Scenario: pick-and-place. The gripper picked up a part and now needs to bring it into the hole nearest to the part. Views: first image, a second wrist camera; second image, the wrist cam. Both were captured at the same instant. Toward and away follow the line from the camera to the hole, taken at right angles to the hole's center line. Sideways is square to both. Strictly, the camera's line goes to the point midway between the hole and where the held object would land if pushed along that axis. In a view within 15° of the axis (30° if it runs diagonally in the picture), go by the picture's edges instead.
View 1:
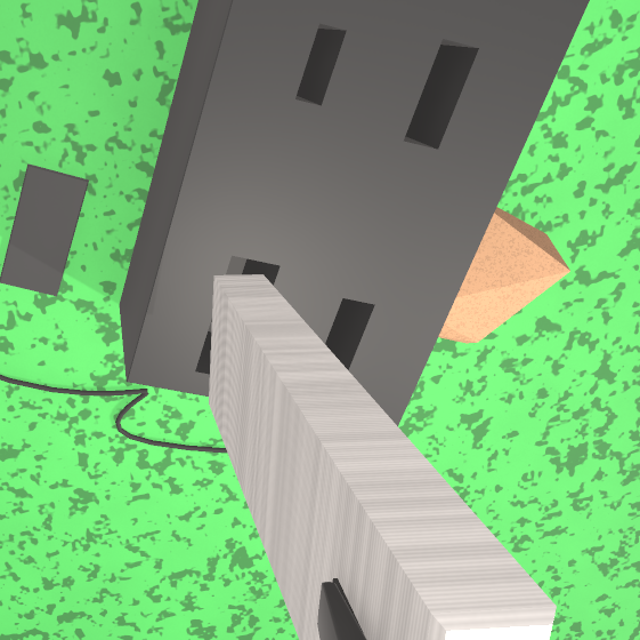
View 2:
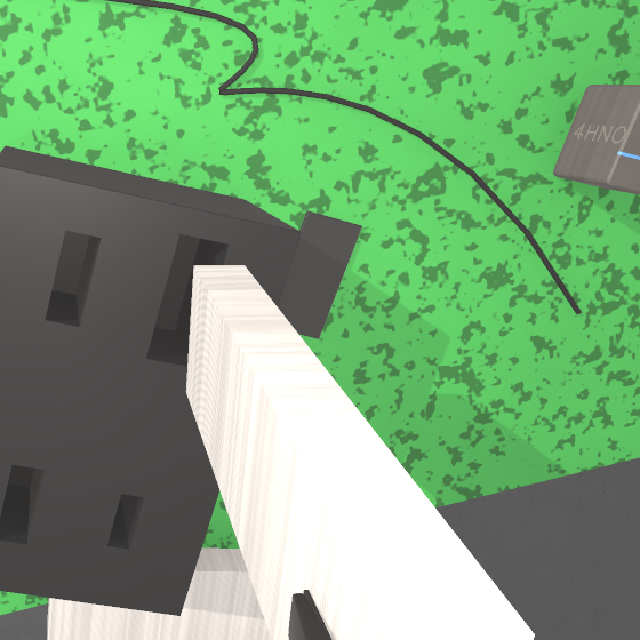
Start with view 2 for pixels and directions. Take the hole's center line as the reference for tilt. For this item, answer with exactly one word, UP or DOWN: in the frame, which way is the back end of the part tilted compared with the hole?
DOWN

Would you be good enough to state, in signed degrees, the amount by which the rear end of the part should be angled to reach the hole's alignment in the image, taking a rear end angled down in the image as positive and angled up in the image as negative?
-5°

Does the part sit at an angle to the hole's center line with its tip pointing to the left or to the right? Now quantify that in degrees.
1° right

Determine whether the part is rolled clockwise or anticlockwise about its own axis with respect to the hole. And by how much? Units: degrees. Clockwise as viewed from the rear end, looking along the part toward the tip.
13° anticlockwise

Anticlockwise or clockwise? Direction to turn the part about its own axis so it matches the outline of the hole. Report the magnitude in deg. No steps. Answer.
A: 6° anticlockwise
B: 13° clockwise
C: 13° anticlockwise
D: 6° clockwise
B

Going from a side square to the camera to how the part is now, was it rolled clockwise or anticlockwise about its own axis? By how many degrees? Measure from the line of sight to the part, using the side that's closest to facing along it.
28° clockwise

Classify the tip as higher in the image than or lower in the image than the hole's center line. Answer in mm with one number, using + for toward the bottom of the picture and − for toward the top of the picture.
2.5

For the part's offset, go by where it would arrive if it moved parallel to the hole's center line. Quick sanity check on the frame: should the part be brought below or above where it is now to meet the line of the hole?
Above
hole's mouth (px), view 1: (236, 320)
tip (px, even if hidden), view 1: (234, 338)
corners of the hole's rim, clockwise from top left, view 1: (231, 255), (280, 265), (240, 380), (195, 371)
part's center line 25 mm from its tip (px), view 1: (257, 378)
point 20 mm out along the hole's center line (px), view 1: (251, 351)
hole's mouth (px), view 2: (186, 302)
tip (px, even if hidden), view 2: (213, 328)
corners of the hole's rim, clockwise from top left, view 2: (179, 233), (229, 244), (193, 367), (146, 358)
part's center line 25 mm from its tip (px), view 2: (235, 371)
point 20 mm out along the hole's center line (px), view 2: (201, 325)
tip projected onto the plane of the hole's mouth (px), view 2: (200, 309)
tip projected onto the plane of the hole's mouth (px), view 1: (223, 313)
